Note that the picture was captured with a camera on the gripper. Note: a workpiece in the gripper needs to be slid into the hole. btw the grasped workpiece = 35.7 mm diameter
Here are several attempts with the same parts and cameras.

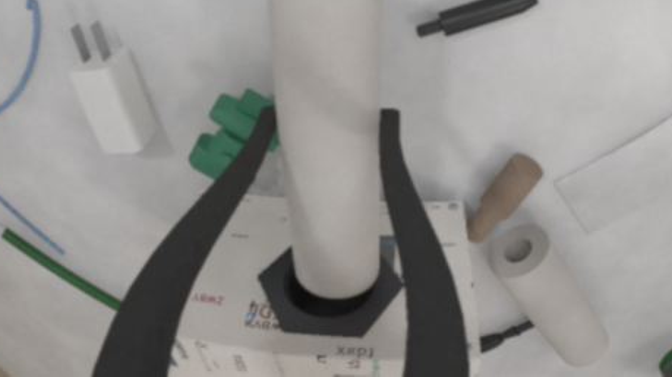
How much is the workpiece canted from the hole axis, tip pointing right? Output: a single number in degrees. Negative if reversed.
-2
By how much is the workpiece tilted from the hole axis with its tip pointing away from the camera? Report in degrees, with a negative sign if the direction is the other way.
-1
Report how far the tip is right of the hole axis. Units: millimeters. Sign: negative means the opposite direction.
4
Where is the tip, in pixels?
(337, 266)
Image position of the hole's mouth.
(329, 281)

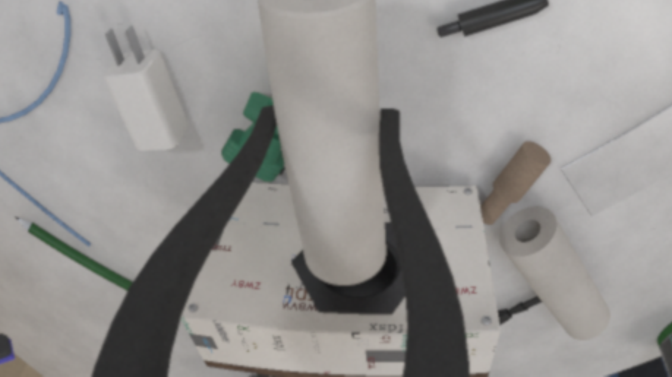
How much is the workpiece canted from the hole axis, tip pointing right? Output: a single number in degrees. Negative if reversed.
1
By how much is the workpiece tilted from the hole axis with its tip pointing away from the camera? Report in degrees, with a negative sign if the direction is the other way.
3
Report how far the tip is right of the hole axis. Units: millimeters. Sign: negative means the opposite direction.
-5
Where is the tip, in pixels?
(345, 252)
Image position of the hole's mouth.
(358, 264)

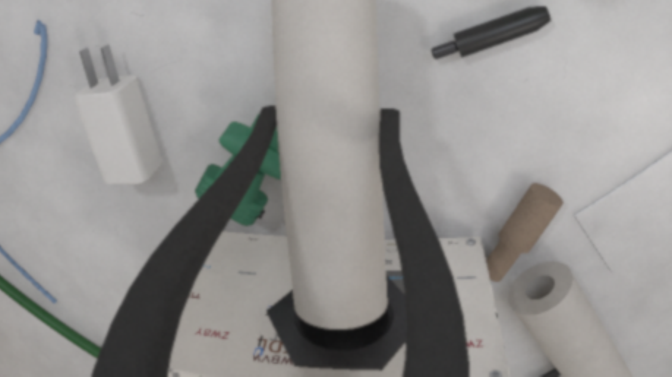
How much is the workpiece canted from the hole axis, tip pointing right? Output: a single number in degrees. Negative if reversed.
-1
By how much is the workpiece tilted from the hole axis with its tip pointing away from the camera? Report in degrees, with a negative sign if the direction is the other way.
-10
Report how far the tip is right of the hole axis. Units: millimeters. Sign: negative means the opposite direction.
-1
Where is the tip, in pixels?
(340, 302)
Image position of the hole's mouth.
(343, 315)

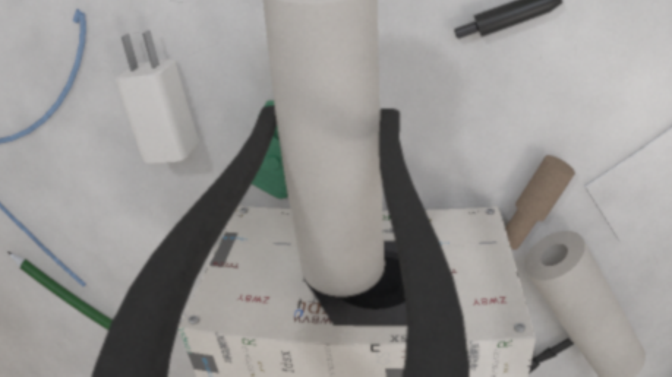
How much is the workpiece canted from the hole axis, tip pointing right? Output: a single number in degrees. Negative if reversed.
0
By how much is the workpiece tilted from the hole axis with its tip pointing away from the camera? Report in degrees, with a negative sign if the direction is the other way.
9
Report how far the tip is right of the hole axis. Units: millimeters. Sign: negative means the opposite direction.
-14
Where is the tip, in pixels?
(342, 264)
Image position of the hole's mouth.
(376, 278)
